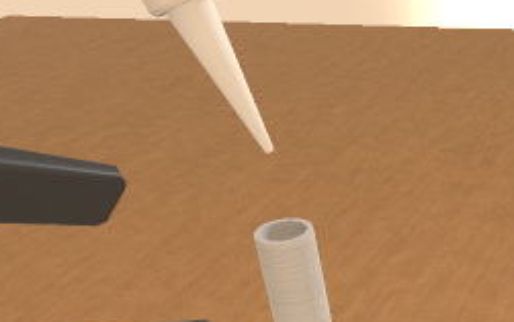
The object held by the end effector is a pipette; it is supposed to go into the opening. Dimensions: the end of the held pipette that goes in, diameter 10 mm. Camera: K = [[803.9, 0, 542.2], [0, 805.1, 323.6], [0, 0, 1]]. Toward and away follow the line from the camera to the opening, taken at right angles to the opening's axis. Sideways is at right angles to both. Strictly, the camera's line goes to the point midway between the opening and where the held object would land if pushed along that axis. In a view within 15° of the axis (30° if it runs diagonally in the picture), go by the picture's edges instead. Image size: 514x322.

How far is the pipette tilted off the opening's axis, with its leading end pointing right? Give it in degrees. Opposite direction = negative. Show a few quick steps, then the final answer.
Leading end at (270, 151)
30 mm back along its center line: (197, 20)
If it were straight, that would be at (239, 12)
The difference has a component of 44.6 px left
At about 5.06 px/mm, that's 44.6 / 5.06 = 8.8 mm
Its back end leans asin(8.8 / 30) = 17° that way, so its leading end points right
=> +17

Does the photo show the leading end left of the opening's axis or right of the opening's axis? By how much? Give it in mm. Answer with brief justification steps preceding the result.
Leading end at (270, 151), opening at (283, 230)
Gap along the axis ≈ 20.3 mm
Pushed straight in, it lands at (287, 232)
Its miss has a component of 3.5 px right
Scale that way ≈ 4.33 px/mm
Offset = 3.5 / 4.33 = 0.8 mm
=> right, 0.8 mm

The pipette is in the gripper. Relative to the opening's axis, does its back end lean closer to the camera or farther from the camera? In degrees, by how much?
farther, 13°

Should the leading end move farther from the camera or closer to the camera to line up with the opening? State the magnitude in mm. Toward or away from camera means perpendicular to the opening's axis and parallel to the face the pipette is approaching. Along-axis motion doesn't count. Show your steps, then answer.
Leading end at (270, 151), opening at (283, 230)
Gap along the axis ≈ 20.3 mm
Pushed straight in, it lands at (287, 232)
Its miss has a component of 2.5 px closer to the camera
Scale that way ≈ 1.76 px/mm
Offset = 2.5 / 1.76 = 1.4 mm
=> farther, 1.4 mm

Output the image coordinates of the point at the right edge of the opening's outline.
(306, 226)

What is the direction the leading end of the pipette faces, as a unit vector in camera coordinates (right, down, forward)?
[0.37, 0.83, 0.41]

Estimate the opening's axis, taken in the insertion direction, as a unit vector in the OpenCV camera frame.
[0.02, 0.84, 0.54]

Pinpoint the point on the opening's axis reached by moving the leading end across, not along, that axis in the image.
(265, 150)
